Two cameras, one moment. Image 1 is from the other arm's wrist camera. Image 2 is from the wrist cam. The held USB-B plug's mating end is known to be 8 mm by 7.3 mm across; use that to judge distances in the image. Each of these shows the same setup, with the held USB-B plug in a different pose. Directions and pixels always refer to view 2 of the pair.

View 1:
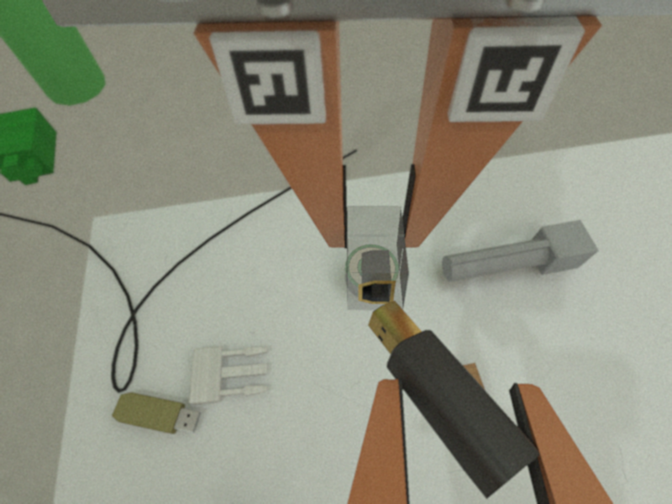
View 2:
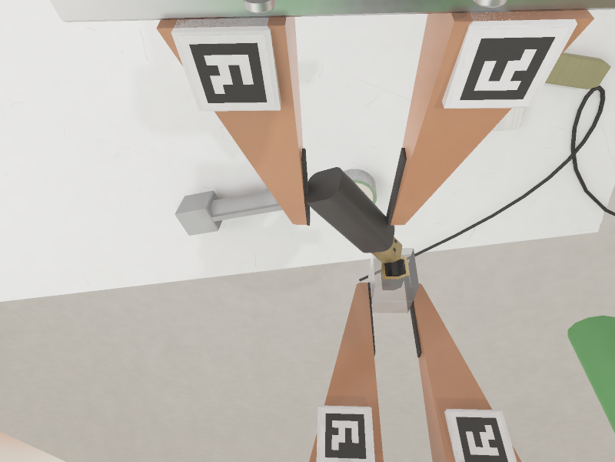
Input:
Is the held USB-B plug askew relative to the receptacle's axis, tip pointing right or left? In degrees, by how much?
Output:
right, 31 deg
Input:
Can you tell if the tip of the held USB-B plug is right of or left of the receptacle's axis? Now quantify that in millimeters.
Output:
left, 2 mm
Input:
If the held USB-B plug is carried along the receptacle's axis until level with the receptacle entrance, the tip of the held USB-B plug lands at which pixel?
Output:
x=391, y=259

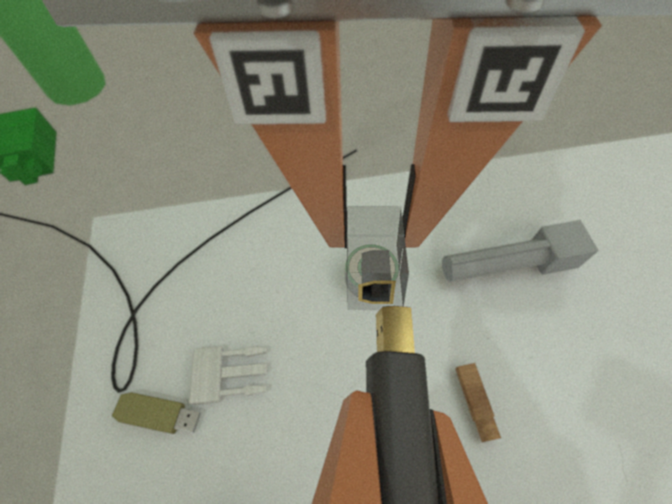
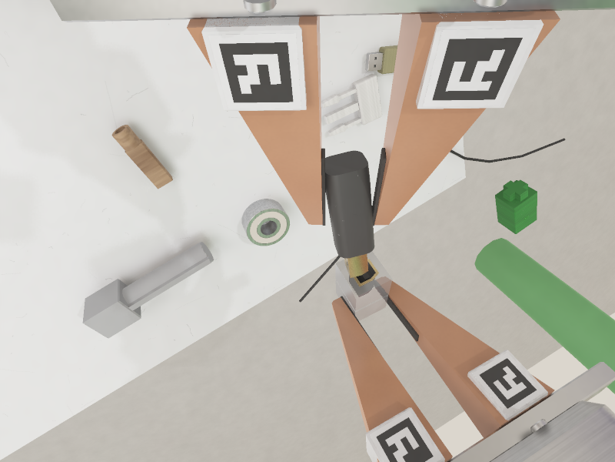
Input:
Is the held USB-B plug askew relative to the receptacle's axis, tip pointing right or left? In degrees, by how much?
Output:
right, 8 deg
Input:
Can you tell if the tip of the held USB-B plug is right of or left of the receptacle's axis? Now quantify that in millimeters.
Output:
left, 3 mm
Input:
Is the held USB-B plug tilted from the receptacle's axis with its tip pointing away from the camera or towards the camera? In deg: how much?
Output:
towards, 11 deg
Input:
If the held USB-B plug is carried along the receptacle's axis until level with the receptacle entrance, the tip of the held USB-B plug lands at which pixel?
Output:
x=356, y=276

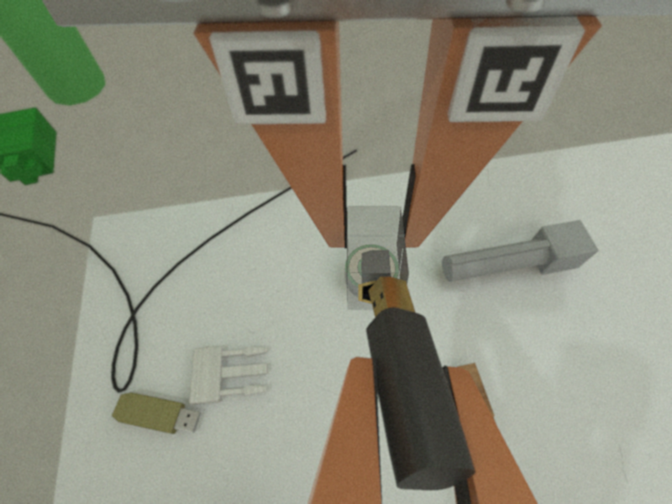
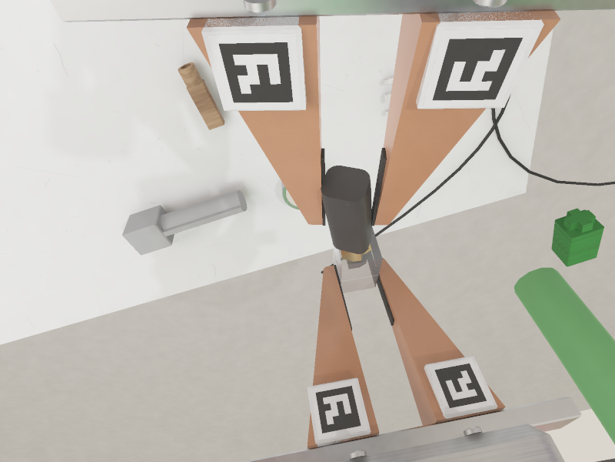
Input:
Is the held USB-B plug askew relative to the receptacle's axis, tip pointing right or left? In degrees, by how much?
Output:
right, 6 deg
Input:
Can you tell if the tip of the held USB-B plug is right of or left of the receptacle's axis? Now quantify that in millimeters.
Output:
left, 1 mm
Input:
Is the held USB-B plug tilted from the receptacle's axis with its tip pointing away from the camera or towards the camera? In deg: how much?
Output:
away, 6 deg
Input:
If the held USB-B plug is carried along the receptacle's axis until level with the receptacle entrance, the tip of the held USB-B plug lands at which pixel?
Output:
x=354, y=253

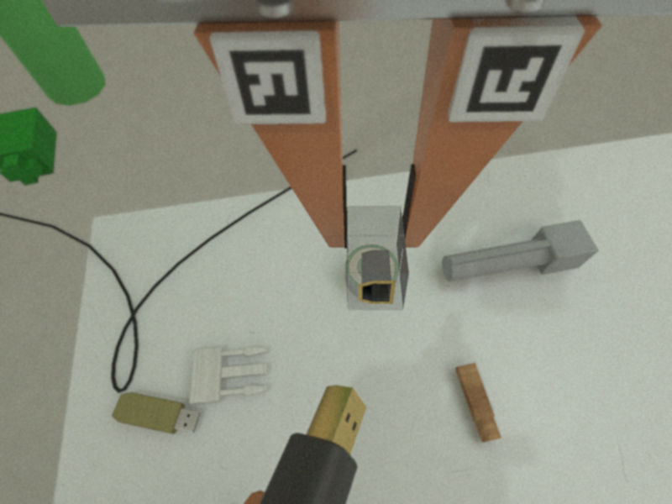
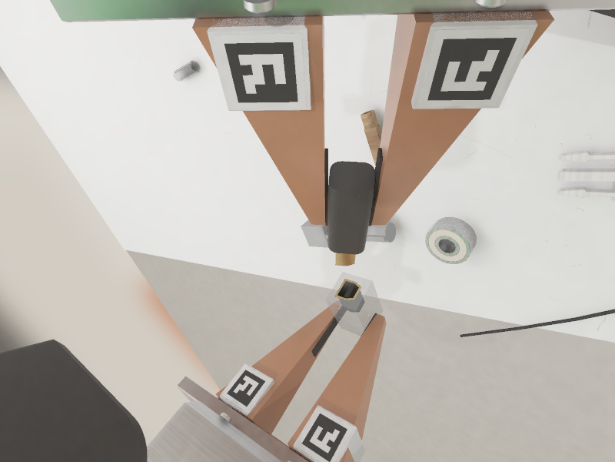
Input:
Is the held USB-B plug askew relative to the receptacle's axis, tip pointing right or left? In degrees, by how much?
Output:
left, 13 deg
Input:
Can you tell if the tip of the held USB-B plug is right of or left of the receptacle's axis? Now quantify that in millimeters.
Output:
right, 4 mm
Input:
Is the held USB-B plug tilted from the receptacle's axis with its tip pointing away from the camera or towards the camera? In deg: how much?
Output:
away, 16 deg
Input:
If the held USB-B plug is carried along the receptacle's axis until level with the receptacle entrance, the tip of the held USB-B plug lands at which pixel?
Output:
x=362, y=298
